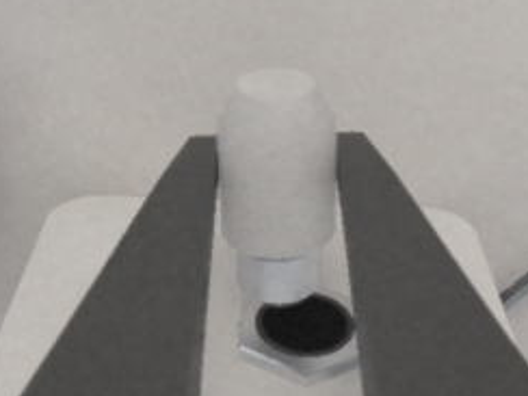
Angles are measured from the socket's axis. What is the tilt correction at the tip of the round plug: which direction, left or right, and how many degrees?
Left, 3.8°
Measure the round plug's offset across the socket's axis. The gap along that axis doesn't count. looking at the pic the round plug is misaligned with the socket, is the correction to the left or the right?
to the right
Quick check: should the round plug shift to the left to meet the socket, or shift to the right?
It should shift to the right.
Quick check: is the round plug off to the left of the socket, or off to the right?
It's off to the left.
